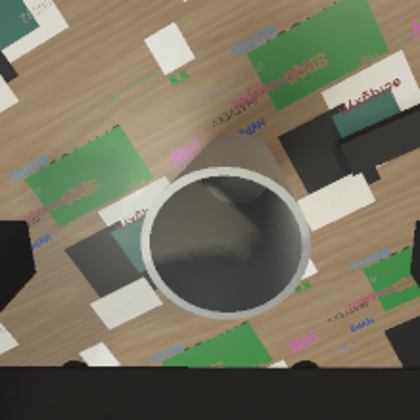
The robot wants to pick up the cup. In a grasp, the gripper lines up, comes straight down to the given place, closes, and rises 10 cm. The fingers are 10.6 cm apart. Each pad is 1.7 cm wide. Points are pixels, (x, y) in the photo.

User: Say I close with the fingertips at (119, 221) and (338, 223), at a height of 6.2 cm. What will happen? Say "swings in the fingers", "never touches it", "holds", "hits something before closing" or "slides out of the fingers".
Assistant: holds
